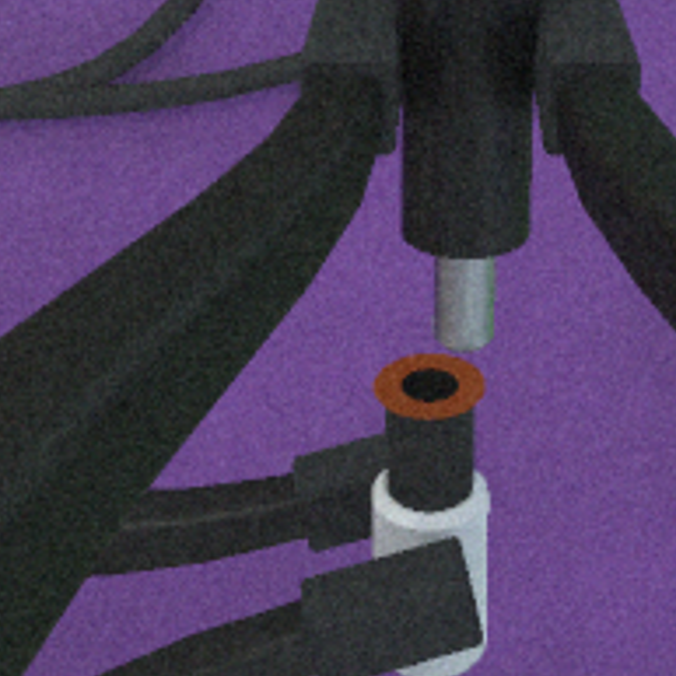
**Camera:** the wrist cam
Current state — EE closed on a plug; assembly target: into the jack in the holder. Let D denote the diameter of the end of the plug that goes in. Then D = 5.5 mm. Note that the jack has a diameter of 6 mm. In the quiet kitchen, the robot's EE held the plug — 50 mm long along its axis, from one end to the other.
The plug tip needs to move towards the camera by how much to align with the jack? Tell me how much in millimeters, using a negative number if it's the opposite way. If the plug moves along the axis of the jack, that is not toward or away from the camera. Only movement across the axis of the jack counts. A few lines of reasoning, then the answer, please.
Tip at (463, 341), jack at (429, 385)
Gap along the axis ≈ 14.4 mm
Pushed straight in, it lands at (462, 475)
Its miss has a component of 90.4 px nearer to the camera
Scale that way ≈ 6.23 px/mm
Offset = 90.4 / 6.23 = 14.5 mm
=> -14.5
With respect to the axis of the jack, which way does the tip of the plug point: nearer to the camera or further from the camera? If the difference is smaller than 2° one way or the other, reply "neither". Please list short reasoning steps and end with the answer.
If it were straight, the plug would be seen about 57° from end-on
It's seen about 61° from end-on
Its rear end leans 61 - 57 = 4° further from the camera, so its tip points nearer to the camera
=> Nearer
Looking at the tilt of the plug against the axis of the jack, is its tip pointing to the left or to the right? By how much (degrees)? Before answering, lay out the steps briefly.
Tip at (463, 341)
30 mm back along its center line: (468, 25)
If it were straight, that would be at (464, 31)
The difference has a component of 4.2 px to the right
At about 11.78 px/mm, that's 4.2 / 11.78 = 0.4 mm
Its rear end leans asin(0.4 / 30) = 1° that way, so its tip points to the left
=> Left, 1°
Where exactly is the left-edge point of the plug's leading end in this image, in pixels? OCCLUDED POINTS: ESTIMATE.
(442, 341)
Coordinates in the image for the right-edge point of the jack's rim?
(458, 385)
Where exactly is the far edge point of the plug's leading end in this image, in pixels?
(463, 331)
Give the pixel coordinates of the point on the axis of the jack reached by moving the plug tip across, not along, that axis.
(429, 261)
